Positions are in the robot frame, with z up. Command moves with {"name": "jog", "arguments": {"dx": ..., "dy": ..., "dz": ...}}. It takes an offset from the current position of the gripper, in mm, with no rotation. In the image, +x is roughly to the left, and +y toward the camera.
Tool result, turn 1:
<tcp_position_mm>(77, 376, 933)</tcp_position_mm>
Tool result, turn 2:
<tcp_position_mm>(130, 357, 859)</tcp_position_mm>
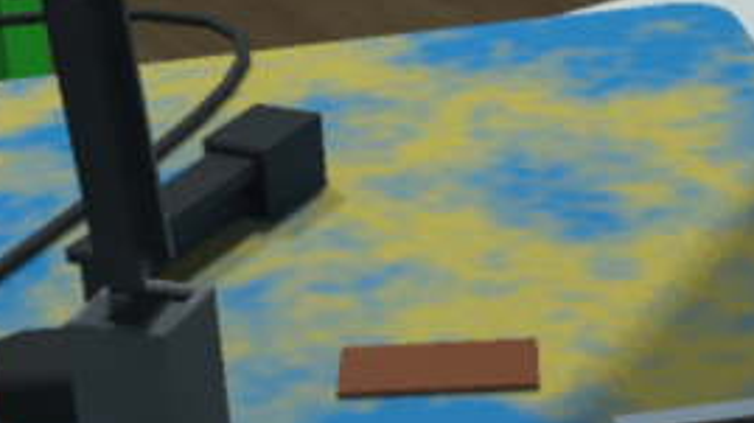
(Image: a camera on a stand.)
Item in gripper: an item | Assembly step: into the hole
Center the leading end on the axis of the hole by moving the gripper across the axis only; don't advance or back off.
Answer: {"name": "jog", "arguments": {"dx": -1, "dy": 0, "dz": 0}}
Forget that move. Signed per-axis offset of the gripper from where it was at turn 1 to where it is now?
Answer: (53, -19, -74)
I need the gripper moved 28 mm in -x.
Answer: {"name": "jog", "arguments": {"dx": -28, "dy": 0, "dz": 0}}
